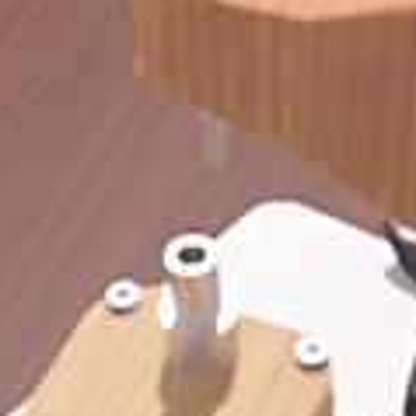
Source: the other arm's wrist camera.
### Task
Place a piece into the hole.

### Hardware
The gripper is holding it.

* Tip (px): (215, 156)
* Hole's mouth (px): (191, 255)
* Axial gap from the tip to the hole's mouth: 20.0 mm
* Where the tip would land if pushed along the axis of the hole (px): (224, 245)
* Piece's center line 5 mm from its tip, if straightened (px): (212, 132)

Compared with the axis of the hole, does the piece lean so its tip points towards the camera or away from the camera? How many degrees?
Unclear from this view: probably between 17.0 deg towards and 11.0 deg away. A closer look or another angle would help.

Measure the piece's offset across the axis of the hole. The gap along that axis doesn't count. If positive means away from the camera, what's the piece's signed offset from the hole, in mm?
+1.3 mm

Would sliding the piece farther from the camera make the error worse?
Yes
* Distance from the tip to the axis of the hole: 5.7 mm
